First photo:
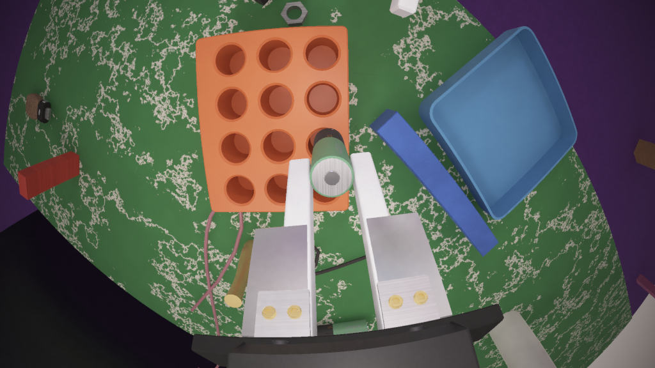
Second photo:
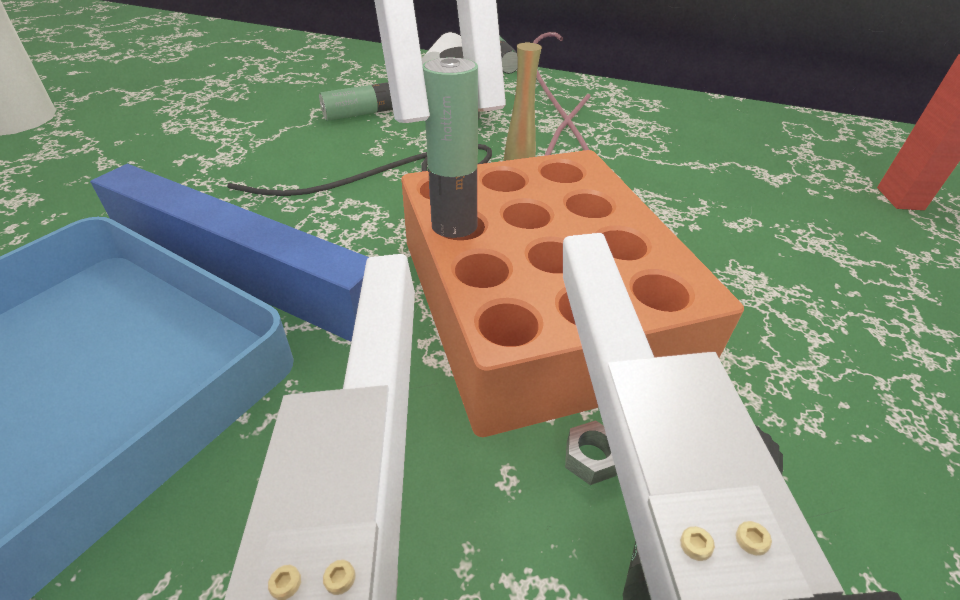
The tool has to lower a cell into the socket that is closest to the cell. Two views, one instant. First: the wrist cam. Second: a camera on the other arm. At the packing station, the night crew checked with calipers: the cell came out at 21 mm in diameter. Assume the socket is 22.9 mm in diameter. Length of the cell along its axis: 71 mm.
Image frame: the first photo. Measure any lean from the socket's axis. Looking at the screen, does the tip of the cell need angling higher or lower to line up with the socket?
Lower
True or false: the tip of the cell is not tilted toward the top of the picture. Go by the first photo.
False
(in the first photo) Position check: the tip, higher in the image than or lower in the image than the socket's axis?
higher
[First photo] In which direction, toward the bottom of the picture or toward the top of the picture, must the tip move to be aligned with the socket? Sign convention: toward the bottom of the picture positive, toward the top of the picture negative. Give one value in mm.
2.4
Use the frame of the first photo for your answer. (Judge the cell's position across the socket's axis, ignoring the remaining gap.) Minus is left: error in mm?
3.4 mm
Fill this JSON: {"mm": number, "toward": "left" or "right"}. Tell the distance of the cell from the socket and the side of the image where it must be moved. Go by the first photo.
{"mm": 3.4, "toward": "left"}
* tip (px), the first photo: (328, 142)
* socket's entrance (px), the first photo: (323, 145)
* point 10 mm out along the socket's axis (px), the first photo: (323, 148)
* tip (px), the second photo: (454, 226)
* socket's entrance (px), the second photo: (460, 223)
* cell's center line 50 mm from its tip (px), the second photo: (451, 117)
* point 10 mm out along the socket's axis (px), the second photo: (460, 205)
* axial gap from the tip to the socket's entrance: 0.8 mm
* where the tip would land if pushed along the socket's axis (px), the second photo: (454, 227)
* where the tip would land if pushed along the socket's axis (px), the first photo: (328, 142)
